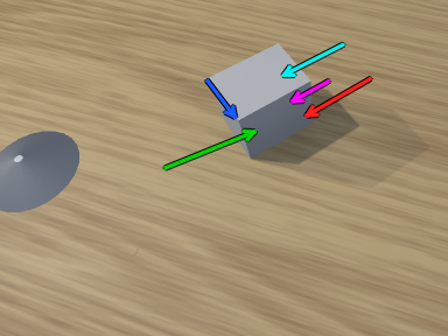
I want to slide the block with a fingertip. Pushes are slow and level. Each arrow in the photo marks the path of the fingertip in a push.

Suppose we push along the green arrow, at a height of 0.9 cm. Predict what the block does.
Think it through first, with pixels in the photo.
The push goes from (165, 167) to (254, 131).
In the photo, it goes mostly right.
The center of mass is at (264, 101). Projected to the push's height, it's at (266, 111).
The push's line passes below the center of mass.
Pushing right, below the center of mass, turns it counterclockwise.
Answer: It slides, and turns counterclockwise by about 30° (seen from above).
